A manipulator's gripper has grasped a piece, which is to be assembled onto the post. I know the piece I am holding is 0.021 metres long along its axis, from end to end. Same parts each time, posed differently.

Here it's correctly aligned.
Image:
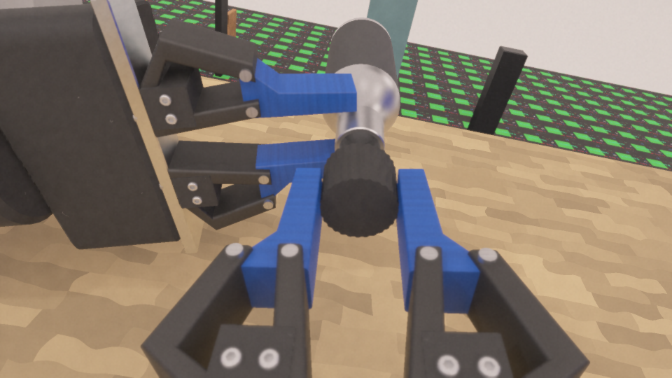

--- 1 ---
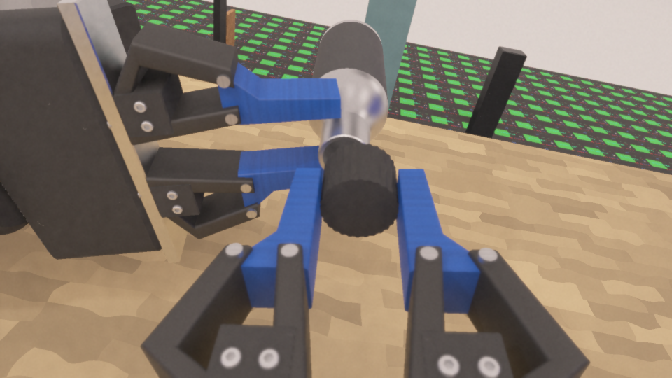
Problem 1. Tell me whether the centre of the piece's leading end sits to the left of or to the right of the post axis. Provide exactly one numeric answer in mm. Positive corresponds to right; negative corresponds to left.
6.2
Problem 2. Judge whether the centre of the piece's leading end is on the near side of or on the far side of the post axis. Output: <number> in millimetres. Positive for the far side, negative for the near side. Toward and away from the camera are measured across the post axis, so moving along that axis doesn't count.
0.9
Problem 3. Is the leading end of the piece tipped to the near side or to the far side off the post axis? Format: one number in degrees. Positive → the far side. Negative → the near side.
-1.0
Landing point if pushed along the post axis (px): (359, 160)
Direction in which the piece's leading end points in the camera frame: [0.06, -0.65, 0.76]

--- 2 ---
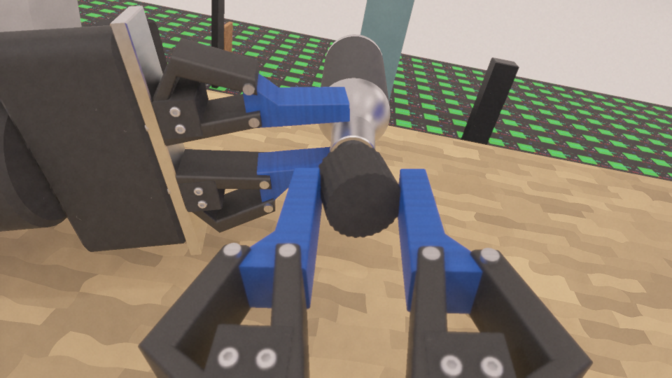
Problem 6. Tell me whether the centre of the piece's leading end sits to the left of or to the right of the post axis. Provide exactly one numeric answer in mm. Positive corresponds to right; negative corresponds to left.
-0.6
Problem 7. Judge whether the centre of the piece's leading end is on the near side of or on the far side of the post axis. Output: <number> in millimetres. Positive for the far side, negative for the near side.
-9.3
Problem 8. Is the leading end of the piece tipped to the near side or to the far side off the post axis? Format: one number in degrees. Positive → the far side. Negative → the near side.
3.5
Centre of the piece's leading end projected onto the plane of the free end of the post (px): (351, 138)
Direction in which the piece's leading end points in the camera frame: [-0.19, -0.55, 0.81]

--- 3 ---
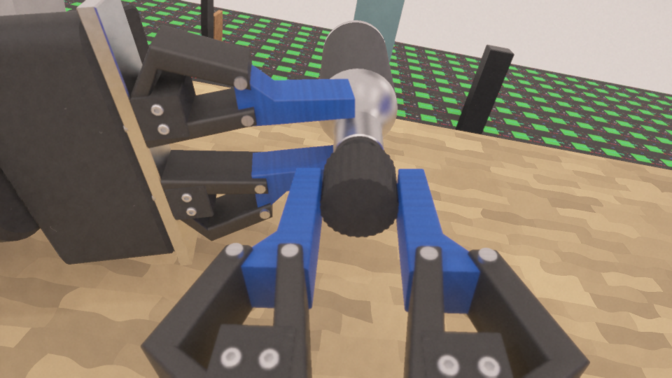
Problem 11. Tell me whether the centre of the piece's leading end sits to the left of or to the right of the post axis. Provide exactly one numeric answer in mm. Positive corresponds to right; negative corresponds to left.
0.0
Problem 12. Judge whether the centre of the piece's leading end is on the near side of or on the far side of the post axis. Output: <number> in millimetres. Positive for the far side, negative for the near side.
0.0
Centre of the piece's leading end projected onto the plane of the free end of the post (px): (358, 157)
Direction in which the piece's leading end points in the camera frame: [0.06, -0.63, 0.77]

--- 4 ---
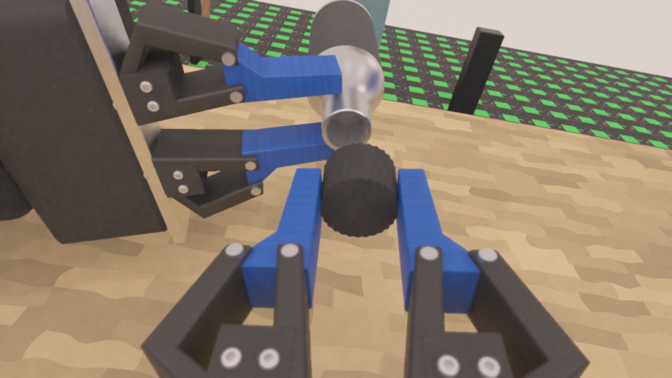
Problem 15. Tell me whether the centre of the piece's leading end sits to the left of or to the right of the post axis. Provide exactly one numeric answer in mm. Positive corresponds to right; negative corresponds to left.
4.0
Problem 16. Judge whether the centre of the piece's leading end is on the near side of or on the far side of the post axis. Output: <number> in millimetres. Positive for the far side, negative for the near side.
5.6
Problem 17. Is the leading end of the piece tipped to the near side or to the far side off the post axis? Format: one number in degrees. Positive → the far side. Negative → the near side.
2.2
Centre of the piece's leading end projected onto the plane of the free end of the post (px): (357, 142)
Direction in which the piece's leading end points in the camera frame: [0.06, -0.63, 0.77]
